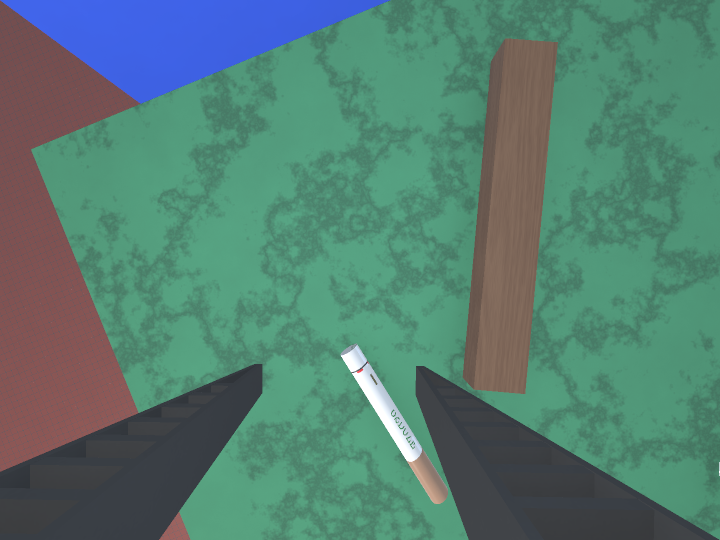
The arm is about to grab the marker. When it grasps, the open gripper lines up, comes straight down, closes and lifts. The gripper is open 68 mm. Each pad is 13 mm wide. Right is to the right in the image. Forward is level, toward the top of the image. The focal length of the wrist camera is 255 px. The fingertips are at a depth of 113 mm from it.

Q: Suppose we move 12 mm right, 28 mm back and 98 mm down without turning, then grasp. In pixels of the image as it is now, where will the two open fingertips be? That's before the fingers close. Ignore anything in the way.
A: (322, 361) and (405, 362)

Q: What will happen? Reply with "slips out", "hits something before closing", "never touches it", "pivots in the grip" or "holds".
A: holds

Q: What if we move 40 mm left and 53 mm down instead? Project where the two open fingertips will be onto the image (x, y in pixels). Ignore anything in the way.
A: (233, 342) and (337, 344)

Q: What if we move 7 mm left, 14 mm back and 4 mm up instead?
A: (242, 415) and (400, 417)

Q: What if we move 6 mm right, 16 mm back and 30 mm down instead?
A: (293, 383) and (414, 385)

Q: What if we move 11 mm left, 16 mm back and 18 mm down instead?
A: (255, 393) and (387, 395)

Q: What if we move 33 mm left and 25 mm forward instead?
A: (189, 323) and (342, 324)

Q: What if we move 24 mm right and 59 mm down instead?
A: (332, 340) and (433, 341)

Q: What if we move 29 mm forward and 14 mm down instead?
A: (273, 308) and (409, 310)

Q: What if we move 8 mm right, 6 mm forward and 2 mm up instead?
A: (278, 367) and (434, 369)
